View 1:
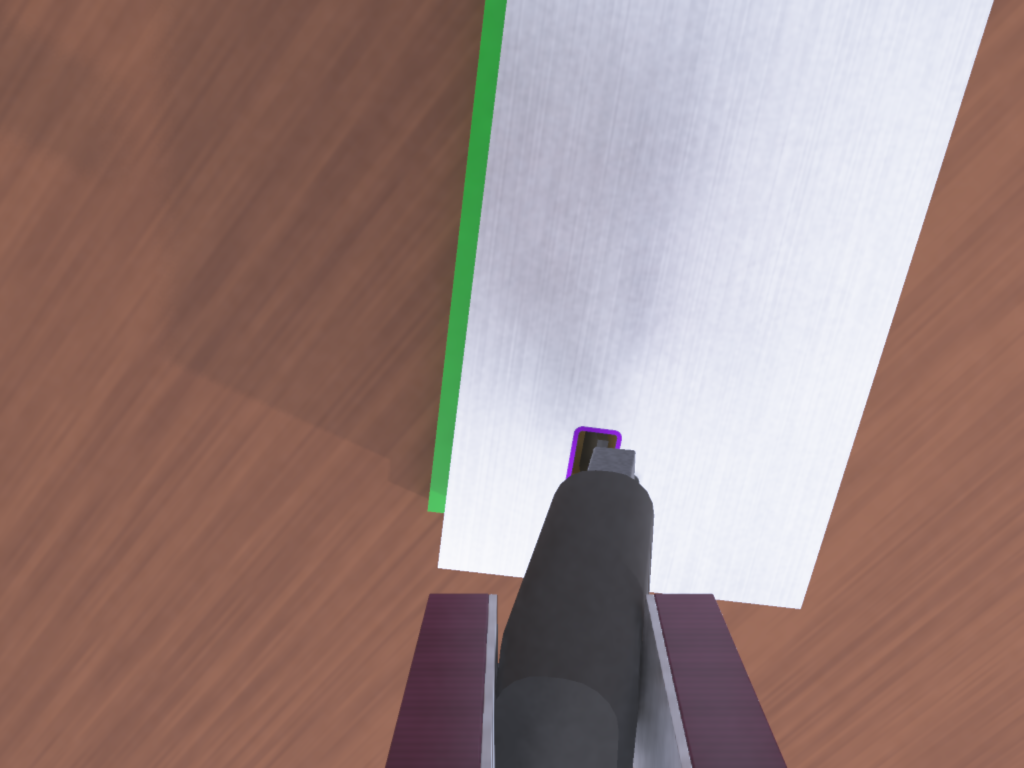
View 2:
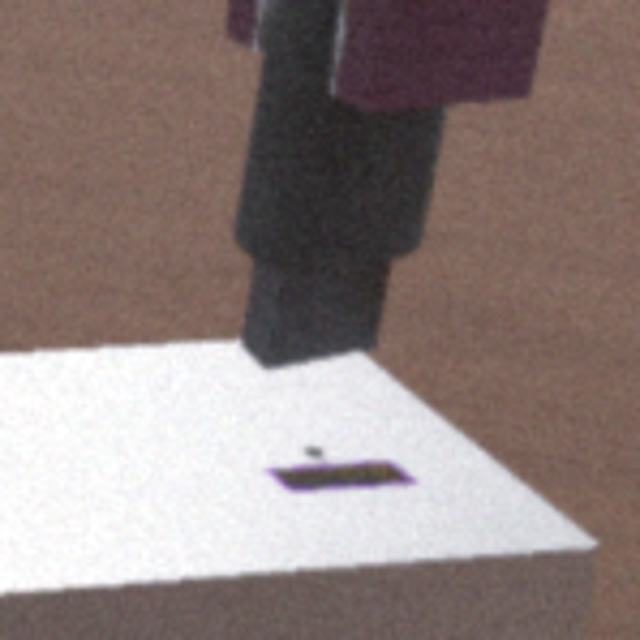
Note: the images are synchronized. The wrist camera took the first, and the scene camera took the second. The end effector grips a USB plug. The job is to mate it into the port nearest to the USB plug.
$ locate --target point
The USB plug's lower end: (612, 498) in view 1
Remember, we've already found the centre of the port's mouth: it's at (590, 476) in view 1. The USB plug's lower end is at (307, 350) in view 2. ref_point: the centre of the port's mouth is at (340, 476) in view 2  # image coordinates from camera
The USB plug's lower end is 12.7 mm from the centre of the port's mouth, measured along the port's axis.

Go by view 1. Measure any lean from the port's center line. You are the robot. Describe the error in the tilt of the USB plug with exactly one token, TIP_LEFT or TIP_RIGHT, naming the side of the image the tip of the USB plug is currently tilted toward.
TIP_RIGHT
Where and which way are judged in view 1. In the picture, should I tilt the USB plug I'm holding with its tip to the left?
Yes
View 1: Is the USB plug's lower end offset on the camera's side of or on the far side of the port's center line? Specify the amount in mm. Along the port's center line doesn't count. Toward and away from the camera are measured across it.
4 mm to the camera's side
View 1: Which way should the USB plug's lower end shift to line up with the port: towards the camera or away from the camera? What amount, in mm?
4 mm away
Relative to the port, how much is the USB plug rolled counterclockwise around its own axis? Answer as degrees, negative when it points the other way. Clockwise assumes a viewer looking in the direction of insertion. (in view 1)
8
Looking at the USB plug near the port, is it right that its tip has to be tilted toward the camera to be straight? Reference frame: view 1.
Yes
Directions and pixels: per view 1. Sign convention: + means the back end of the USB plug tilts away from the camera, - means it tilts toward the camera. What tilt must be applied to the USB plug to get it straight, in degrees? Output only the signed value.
+7
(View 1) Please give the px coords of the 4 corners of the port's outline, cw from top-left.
(579, 430), (617, 434), (600, 520), (563, 516)
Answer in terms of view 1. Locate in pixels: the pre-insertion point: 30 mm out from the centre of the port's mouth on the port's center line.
(615, 631)
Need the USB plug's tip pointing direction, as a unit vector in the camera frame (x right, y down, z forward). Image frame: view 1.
[0.19, -0.30, 0.93]
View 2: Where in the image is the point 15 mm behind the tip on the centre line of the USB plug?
(331, 214)
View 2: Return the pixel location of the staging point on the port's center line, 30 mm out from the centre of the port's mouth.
(374, 175)
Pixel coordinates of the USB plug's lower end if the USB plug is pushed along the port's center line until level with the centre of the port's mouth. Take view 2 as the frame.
(293, 476)
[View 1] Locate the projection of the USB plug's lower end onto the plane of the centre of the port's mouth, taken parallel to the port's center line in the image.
(602, 446)
